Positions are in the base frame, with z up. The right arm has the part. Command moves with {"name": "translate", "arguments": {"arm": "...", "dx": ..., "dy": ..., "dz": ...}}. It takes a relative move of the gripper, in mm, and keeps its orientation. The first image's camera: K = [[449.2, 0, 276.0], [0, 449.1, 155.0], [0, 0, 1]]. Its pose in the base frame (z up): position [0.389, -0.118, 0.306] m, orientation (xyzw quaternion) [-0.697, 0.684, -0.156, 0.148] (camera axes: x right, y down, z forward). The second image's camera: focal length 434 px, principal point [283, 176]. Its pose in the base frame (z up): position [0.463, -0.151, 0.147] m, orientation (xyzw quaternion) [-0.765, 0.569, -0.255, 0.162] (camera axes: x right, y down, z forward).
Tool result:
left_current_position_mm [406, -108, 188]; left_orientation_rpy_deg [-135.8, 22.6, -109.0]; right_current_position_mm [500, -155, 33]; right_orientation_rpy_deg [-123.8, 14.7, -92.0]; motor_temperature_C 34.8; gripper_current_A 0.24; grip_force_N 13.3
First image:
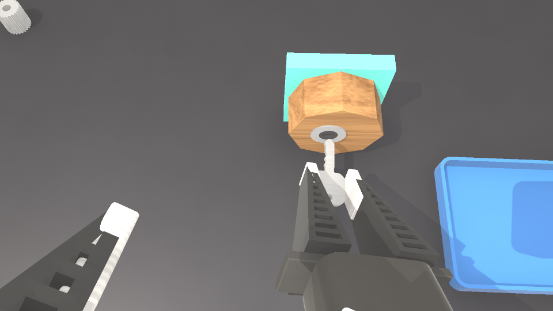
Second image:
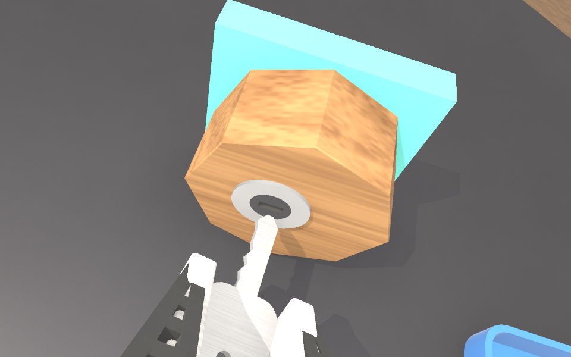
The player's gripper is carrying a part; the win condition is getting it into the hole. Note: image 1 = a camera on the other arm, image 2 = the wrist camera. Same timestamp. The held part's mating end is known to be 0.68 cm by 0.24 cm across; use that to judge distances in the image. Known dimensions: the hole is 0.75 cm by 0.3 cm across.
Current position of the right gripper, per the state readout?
[500, -155, 33]
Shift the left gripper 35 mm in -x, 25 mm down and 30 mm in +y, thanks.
{"name": "translate", "arguments": {"arm": "left", "dx": -35, "dy": 30, "dz": -25}}
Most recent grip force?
13.3 N
